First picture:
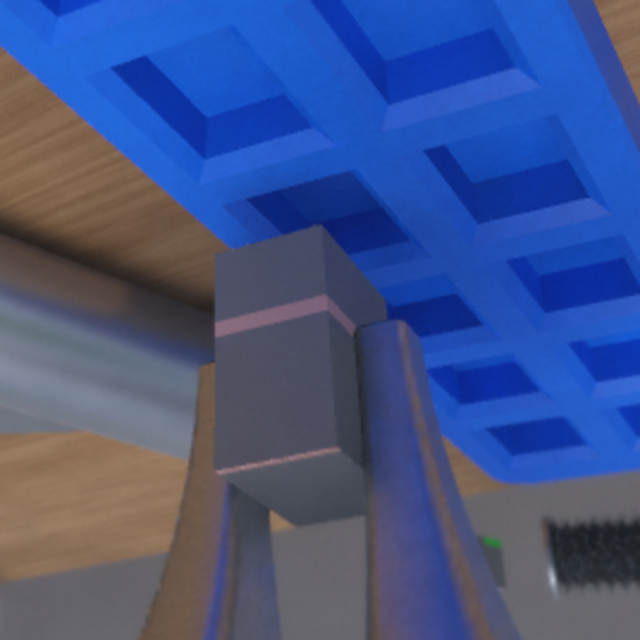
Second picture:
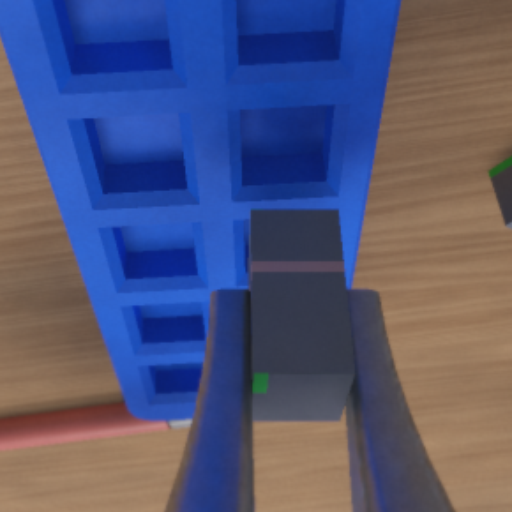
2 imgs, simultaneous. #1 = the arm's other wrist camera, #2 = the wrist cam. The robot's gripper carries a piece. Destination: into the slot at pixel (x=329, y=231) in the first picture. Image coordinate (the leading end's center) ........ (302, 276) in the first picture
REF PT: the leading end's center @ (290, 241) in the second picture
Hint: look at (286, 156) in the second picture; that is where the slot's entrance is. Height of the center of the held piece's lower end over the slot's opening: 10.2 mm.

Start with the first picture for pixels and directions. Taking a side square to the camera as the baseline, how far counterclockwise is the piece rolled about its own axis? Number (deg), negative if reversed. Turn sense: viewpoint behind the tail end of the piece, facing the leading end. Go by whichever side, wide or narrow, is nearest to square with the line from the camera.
23

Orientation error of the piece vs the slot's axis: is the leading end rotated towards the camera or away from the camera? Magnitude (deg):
3° away

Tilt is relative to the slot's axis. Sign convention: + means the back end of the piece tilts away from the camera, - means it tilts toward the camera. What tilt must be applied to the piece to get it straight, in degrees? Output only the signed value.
+3

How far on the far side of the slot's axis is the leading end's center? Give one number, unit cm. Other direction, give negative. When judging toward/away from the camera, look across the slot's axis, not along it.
-0.8

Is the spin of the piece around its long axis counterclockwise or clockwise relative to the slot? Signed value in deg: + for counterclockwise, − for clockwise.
-2
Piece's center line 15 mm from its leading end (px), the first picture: (309, 400)
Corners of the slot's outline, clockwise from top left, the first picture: (242, 208), (347, 180), (411, 253), (313, 276)
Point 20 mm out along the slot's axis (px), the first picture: (335, 383)
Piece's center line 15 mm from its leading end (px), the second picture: (295, 332)
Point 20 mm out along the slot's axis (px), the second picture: (300, 269)
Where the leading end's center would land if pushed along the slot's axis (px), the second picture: (284, 187)
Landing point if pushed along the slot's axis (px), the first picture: (301, 200)

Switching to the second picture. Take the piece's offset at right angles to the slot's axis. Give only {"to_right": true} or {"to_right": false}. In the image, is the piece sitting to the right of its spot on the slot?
{"to_right": false}

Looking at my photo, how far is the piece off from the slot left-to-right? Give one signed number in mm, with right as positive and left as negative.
-1 mm

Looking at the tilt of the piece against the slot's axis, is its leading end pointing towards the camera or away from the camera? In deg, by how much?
1° towards

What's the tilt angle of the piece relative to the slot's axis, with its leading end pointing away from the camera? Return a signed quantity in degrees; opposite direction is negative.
-1
